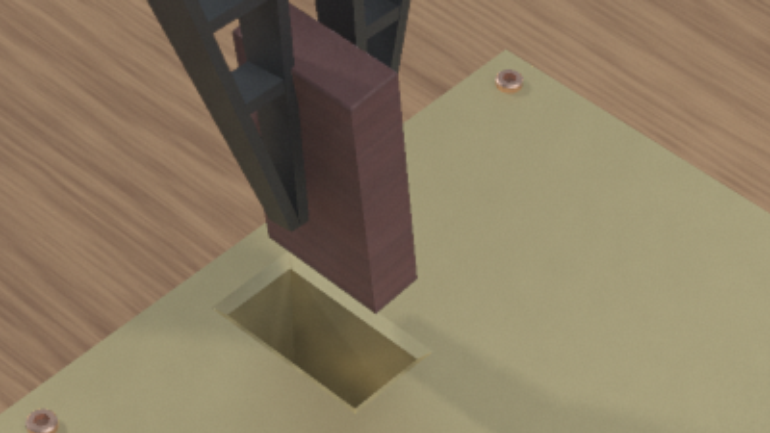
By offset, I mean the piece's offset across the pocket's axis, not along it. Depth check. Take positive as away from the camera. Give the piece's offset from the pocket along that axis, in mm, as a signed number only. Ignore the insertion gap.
+2.6
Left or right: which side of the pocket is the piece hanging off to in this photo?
right
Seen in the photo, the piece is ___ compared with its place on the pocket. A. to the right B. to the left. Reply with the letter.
A
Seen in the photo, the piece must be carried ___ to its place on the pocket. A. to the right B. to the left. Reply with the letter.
B
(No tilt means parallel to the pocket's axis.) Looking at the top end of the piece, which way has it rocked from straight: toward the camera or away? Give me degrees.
Toward the camera, 4°
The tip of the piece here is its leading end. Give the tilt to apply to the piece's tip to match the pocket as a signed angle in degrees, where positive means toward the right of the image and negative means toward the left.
-4°
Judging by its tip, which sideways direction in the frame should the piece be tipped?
Left
